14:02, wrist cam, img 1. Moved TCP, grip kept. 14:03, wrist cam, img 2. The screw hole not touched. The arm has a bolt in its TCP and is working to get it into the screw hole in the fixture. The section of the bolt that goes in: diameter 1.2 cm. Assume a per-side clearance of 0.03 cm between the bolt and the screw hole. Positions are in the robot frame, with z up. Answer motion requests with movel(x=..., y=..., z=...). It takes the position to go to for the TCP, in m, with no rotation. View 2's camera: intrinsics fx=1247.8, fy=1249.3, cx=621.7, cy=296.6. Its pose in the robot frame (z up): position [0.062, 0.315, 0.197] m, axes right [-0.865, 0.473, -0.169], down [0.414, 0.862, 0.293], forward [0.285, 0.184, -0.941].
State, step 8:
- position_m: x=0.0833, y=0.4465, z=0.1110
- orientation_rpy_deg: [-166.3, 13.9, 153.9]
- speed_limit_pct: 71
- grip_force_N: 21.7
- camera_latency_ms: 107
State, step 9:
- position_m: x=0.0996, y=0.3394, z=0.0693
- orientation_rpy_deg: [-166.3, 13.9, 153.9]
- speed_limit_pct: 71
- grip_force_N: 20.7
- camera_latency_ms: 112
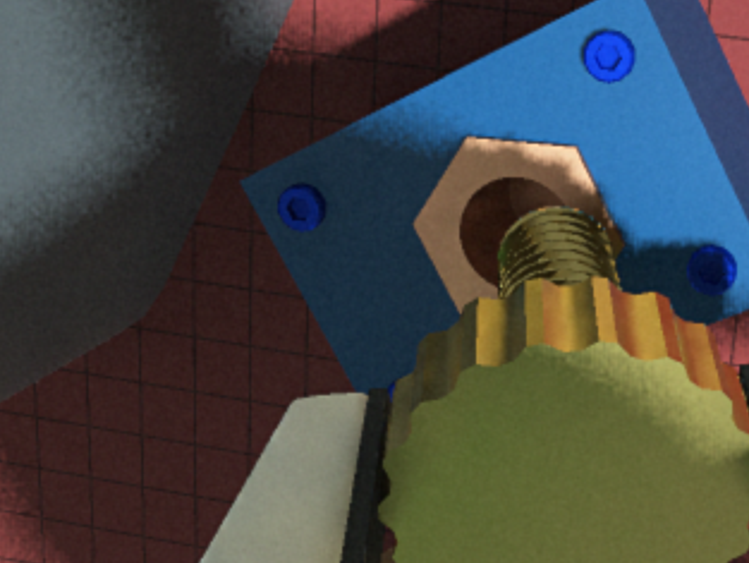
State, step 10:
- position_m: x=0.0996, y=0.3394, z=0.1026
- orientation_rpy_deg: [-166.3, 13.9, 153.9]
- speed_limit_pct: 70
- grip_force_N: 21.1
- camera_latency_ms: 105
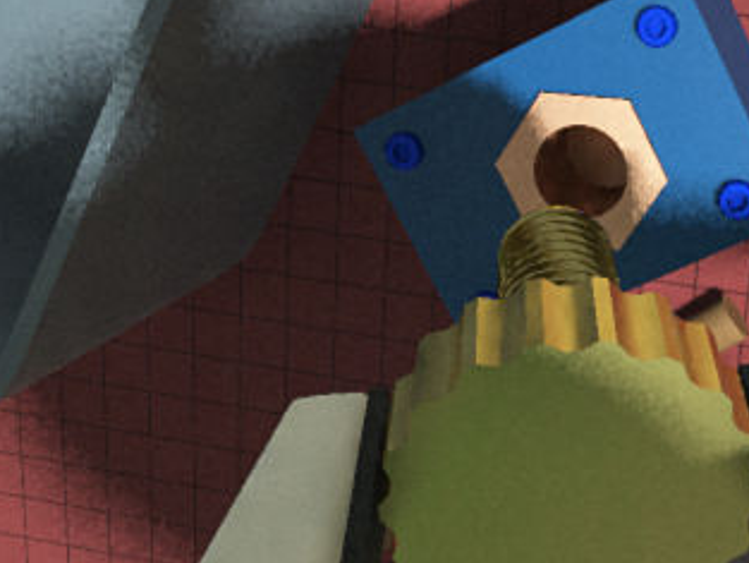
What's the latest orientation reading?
[-166.3, 13.9, 153.9]

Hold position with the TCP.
movel(x=0.0996, y=0.3394, z=0.1026)

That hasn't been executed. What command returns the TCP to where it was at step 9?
movel(x=0.0996, y=0.3394, z=0.0693)
